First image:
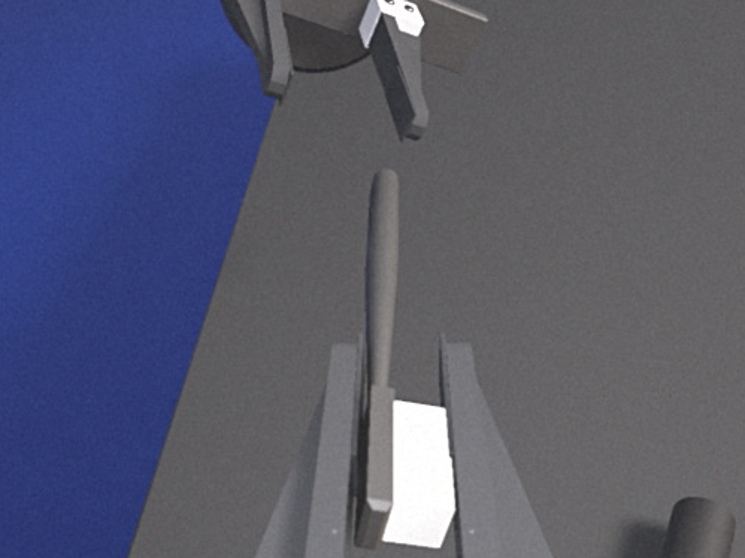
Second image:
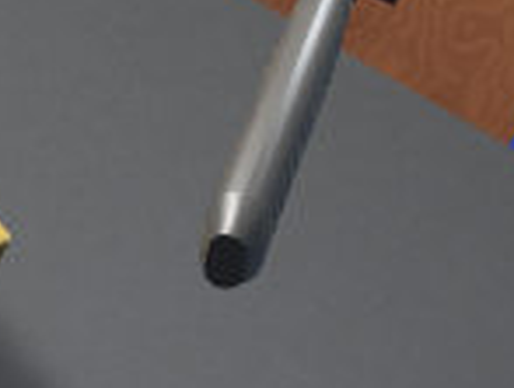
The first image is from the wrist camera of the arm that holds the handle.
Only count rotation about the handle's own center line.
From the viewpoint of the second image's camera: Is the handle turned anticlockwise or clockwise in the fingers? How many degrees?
12 degrees anticlockwise
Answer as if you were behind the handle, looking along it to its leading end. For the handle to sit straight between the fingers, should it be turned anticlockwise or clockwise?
Anticlockwise
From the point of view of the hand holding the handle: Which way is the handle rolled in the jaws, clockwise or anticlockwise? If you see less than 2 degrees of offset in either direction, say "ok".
Clockwise
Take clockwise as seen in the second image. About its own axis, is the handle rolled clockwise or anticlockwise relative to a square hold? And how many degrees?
12 degrees anticlockwise
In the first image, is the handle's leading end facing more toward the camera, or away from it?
Away
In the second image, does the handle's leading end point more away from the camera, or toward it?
Toward
